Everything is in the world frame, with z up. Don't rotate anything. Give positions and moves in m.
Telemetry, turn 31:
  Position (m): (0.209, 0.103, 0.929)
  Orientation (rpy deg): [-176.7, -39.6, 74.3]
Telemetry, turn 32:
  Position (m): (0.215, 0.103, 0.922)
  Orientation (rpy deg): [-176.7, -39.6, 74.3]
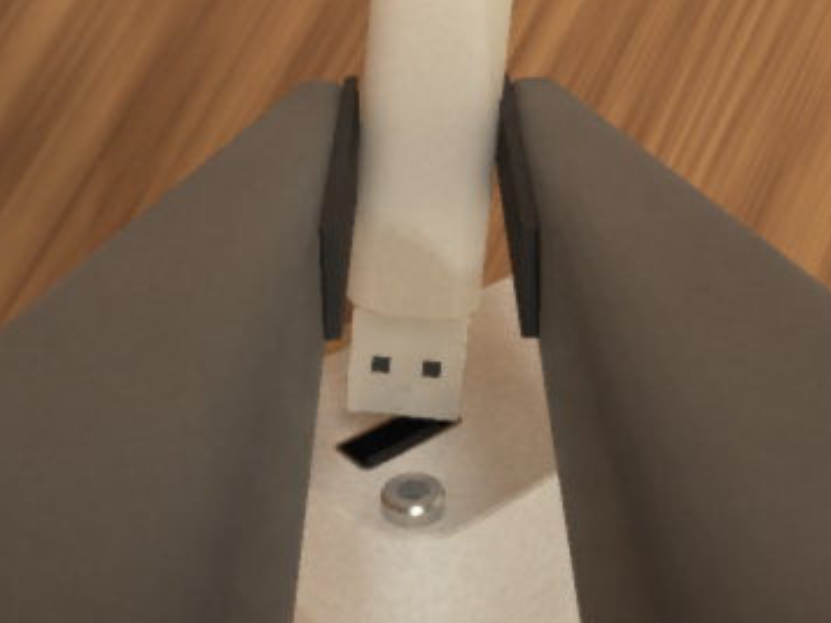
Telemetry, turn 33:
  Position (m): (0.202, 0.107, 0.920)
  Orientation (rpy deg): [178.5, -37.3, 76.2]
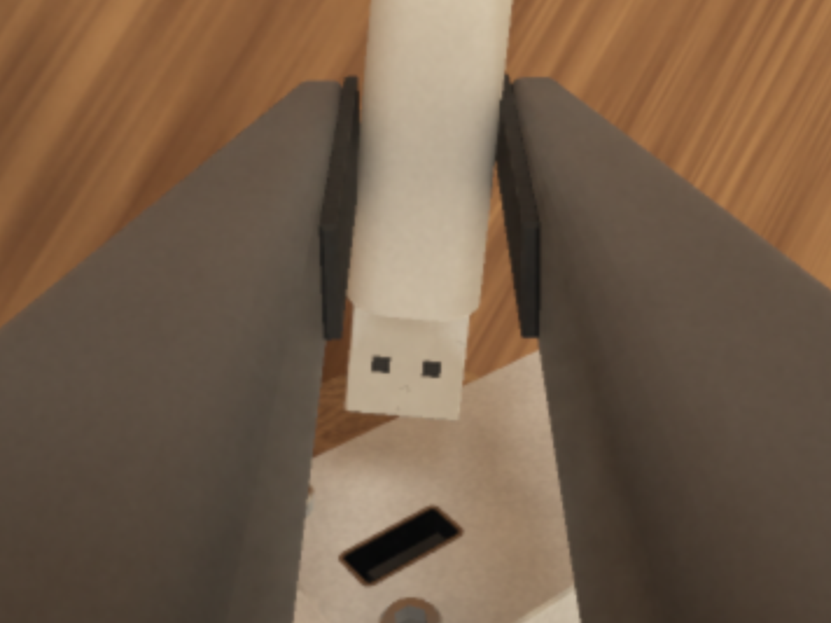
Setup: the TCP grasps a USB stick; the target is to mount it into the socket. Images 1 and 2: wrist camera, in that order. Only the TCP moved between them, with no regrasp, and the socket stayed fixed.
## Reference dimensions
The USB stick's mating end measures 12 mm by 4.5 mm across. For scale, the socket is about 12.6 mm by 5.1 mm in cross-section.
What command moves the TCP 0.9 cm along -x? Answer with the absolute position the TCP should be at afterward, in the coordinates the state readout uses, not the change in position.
(0.193, 0.107, 0.920)
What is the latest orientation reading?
[178.5, -37.3, 76.2]
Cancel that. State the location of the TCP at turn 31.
(0.209, 0.103, 0.929)
